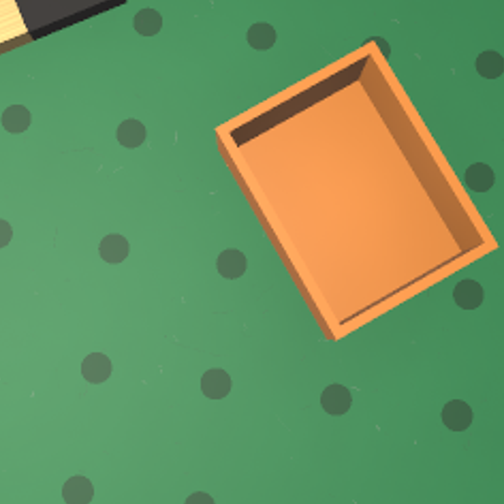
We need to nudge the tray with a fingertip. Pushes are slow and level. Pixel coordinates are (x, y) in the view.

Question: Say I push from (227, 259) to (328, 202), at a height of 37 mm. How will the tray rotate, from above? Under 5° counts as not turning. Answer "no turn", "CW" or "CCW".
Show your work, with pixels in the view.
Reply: In the view, it goes mostly right.
The center of mass is at (348, 196). Projected to the push's height, it's at (353, 189).
The push's line passes through the center of mass.
Pushing right, through the center of mass, slides it with almost no turn.
Answer: no turn
